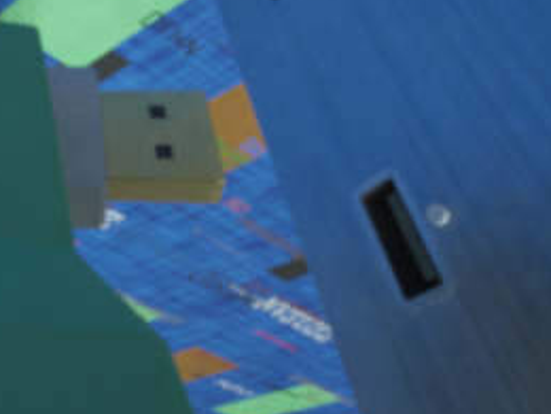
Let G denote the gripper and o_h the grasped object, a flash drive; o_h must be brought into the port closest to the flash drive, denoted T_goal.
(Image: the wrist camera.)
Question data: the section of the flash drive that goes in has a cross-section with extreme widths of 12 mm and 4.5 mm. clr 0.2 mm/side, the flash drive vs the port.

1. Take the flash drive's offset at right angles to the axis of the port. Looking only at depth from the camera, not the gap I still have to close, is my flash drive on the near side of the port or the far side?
It's on the far side.

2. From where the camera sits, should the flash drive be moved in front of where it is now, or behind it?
in front

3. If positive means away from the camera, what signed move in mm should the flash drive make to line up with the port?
-4.8 mm

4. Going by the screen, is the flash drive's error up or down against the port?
The error is up on the screen.

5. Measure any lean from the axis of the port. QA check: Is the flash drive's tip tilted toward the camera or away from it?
The tip is tilted 24° toward the camera.

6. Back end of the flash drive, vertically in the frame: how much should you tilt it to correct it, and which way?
17°, up
